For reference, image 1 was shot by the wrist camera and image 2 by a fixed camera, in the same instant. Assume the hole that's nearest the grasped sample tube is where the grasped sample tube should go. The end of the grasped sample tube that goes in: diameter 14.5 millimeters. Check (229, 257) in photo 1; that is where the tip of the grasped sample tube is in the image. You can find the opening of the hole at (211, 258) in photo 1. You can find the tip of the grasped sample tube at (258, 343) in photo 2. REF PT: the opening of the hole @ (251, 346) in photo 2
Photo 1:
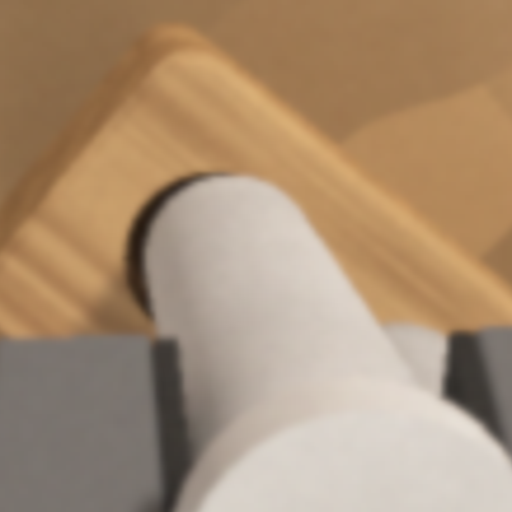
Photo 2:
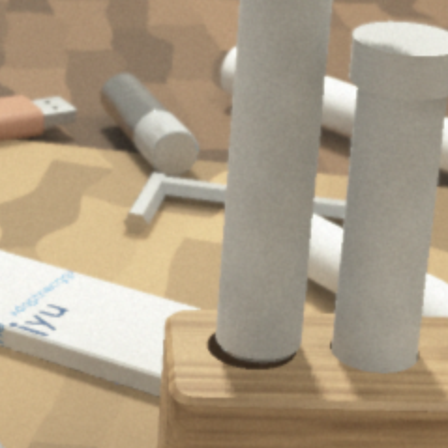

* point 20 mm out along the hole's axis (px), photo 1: (225, 297)
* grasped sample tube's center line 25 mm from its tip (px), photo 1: (250, 307)
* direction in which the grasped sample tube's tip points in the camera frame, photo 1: [0.02, -0.11, 0.99]
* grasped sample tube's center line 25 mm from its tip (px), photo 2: (269, 208)
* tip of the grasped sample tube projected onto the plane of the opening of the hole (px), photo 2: (257, 343)
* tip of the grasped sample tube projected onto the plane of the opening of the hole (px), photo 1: (229, 257)
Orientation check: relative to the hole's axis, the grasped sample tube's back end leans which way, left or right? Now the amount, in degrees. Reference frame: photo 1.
0°
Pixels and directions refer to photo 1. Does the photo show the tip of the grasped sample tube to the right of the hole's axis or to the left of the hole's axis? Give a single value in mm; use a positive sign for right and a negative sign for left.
1.6
